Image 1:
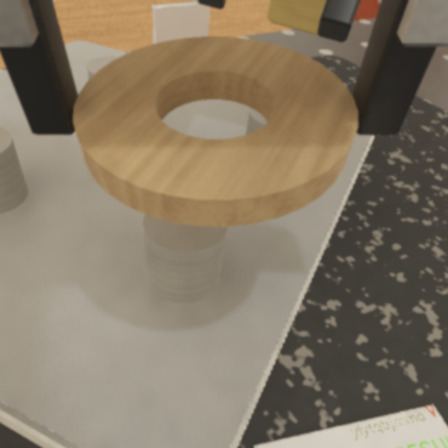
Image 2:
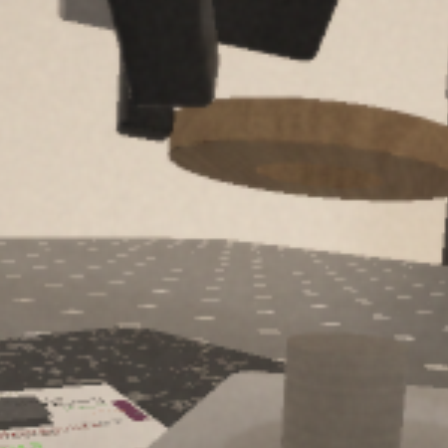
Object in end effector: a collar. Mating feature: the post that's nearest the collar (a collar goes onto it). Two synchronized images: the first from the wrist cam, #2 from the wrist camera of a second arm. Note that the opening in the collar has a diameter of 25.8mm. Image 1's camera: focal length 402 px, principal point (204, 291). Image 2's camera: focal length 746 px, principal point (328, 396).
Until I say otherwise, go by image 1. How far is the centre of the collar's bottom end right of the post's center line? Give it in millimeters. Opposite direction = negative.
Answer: 6.0
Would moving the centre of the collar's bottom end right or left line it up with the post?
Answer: Left
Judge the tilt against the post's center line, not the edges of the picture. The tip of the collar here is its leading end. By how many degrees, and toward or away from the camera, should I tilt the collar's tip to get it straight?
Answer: 7 degrees, toward the camera.
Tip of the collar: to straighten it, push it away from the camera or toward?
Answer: Toward
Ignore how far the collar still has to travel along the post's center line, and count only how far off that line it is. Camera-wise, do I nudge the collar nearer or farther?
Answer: farther
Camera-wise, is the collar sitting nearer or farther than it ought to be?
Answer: nearer
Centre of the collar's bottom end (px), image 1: (214, 131)
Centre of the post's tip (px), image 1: (185, 222)
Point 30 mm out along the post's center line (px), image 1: (189, 126)
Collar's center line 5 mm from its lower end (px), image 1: (215, 110)
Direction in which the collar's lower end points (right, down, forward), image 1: [0.00, 0.56, 0.83]
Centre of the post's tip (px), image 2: (348, 343)
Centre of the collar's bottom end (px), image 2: (320, 176)
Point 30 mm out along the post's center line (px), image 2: (358, 192)
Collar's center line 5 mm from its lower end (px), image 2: (322, 150)
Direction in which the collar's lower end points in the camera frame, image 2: [-0.09, 0.99, 0.12]
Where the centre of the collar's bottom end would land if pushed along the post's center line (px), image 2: (310, 337)
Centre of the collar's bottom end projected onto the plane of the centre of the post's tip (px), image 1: (204, 239)
